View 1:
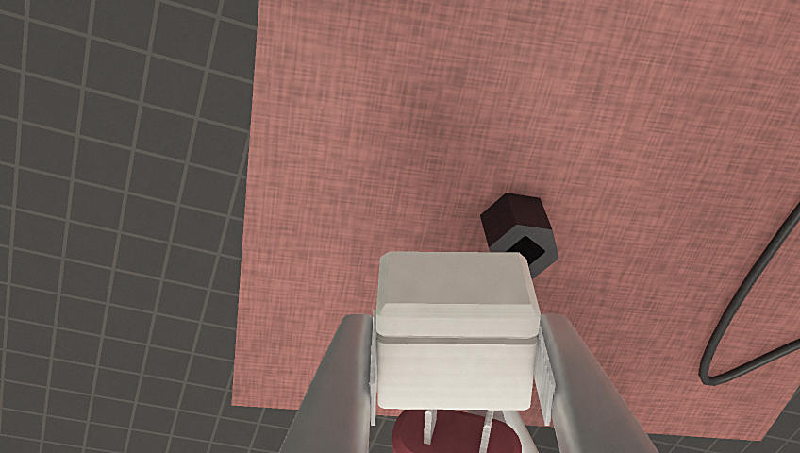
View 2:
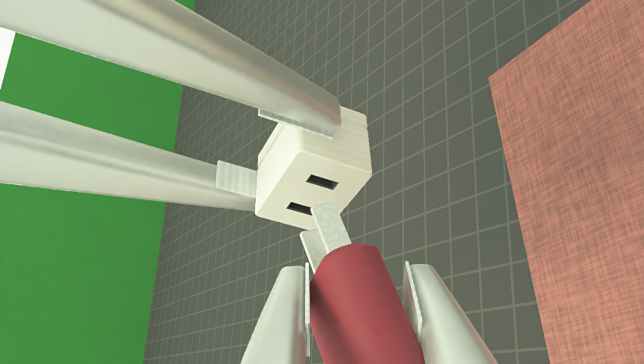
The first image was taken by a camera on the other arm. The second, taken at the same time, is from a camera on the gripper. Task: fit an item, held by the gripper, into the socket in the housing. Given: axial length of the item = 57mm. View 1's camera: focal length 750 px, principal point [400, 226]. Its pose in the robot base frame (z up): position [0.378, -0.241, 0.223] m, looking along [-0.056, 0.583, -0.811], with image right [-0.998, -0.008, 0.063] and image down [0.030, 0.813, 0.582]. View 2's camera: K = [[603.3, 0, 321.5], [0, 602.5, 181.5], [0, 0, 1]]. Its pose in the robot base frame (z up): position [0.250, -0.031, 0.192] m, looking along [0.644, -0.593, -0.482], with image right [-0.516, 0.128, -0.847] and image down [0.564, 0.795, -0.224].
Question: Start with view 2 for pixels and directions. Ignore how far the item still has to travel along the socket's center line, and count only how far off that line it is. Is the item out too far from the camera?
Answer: No
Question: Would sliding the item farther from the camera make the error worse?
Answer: No
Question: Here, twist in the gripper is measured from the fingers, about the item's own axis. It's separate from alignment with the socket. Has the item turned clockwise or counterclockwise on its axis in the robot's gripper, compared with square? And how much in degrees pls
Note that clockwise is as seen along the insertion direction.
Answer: Clockwise, 14°
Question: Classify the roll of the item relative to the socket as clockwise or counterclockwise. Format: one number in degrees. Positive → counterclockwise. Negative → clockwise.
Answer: 14
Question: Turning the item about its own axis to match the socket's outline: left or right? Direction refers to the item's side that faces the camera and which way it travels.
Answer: Right
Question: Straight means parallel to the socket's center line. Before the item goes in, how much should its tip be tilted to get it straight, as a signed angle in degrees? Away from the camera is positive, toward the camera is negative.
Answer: +9°
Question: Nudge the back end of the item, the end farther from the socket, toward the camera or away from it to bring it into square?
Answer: Toward the camera
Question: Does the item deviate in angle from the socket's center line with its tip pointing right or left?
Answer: Left
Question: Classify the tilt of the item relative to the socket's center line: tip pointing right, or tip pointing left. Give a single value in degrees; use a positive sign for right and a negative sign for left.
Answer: -18
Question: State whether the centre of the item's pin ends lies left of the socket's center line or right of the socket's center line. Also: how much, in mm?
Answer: Right, 1.0 mm
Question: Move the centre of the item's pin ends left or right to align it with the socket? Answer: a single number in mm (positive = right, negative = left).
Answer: -1.0
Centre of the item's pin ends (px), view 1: [460, 406]
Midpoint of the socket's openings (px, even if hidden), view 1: [451, 373]
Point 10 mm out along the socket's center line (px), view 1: [450, 410]
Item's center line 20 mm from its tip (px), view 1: [455, 447]
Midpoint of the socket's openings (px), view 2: [311, 195]
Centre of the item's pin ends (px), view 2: [316, 218]
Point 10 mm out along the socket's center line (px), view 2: [312, 225]
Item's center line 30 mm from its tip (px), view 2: [357, 324]
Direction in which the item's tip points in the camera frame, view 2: [-0.33, -0.81, 0.49]
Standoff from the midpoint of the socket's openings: 9.0 mm
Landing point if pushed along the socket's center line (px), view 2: [315, 191]
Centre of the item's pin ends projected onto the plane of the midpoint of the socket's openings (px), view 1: [462, 373]
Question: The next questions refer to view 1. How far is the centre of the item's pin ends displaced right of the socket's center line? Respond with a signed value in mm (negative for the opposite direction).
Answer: 2.2
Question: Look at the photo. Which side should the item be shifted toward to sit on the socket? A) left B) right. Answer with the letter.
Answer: A
